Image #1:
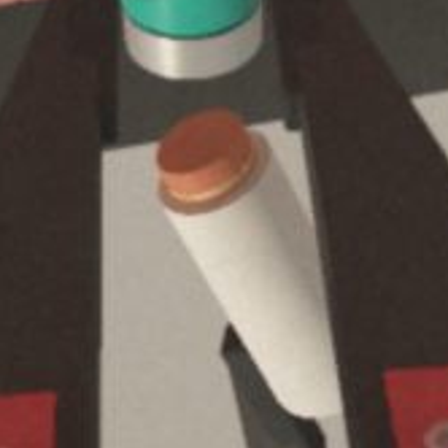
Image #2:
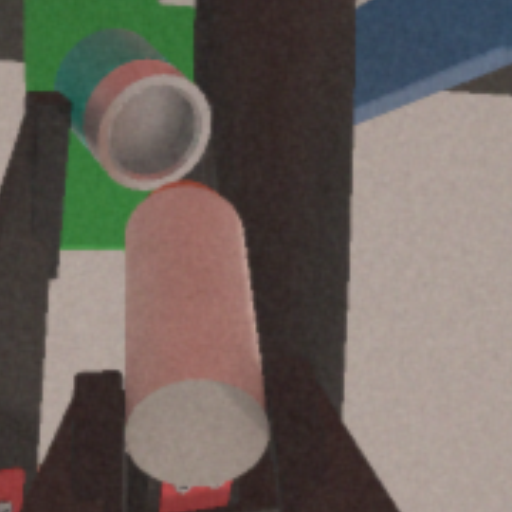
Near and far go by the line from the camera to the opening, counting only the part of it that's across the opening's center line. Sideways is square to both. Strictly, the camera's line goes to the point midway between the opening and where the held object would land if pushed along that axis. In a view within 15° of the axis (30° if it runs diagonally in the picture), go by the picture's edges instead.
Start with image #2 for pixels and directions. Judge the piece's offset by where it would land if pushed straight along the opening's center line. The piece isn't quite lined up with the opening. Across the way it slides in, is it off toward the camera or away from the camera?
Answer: away
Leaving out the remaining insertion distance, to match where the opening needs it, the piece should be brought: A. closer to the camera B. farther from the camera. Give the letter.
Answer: A
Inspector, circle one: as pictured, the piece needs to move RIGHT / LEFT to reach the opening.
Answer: Right
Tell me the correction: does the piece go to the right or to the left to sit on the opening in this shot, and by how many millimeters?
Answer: To the right, 6 millimeters
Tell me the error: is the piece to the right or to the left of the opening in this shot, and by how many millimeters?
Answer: To the left, 6 millimeters
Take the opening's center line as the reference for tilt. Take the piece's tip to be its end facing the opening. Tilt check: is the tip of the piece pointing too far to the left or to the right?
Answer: right
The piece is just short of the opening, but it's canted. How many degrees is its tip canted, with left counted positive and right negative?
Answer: -19°
